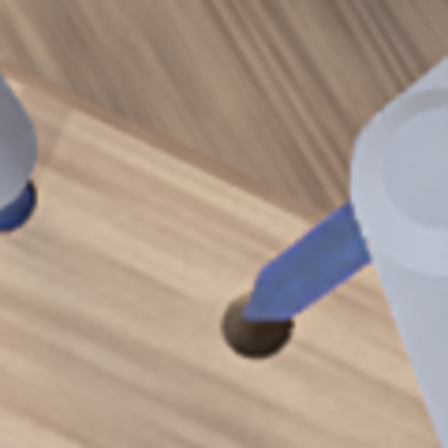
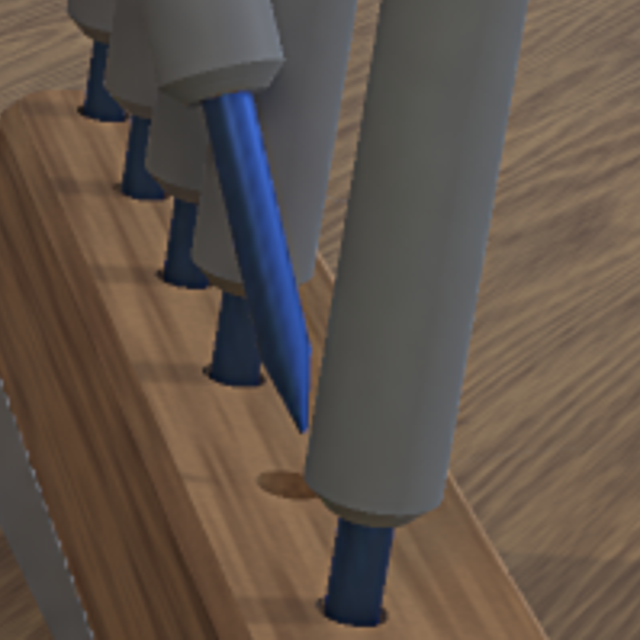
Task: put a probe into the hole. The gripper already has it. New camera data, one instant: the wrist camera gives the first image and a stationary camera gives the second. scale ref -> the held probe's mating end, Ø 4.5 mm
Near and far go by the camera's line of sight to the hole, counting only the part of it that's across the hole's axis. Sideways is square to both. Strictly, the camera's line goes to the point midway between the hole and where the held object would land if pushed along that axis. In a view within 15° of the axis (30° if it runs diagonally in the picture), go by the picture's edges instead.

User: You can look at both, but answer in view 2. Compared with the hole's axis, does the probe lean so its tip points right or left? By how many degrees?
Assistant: Right, 23°

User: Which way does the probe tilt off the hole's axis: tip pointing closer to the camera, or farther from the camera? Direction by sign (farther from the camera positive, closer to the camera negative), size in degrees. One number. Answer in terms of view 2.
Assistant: -23
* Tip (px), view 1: (247, 315)
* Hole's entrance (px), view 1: (257, 325)
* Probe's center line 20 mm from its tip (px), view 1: (356, 234)
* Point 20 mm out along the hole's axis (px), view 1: (212, 242)
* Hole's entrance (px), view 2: (289, 485)
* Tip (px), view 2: (303, 432)
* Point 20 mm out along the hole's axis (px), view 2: (325, 265)
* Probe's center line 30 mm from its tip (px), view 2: (224, 89)
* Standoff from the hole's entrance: 0.47 cm
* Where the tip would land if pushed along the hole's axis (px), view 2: (295, 484)
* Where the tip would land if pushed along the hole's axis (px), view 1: (257, 333)
